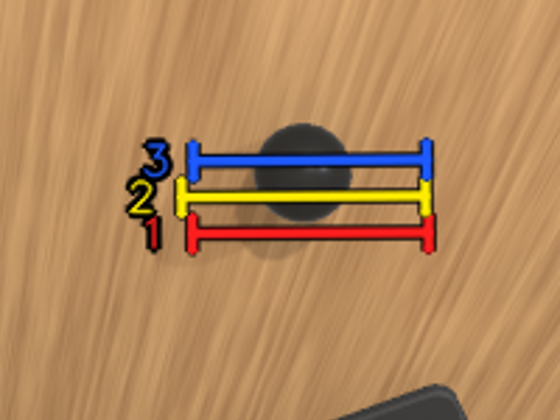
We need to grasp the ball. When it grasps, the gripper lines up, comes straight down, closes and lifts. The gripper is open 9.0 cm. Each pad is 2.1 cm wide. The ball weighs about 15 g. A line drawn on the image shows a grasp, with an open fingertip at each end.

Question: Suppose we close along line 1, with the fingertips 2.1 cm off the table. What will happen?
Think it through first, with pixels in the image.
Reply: Open fingertips: (192, 233) and (428, 232)
Way in: clear.
The fingers overlap it by 1.0 cm from their tips.
They only catch its edge, so the first finger pushes it aside.
Answer: A finger catches its edge, and pushes it aside.
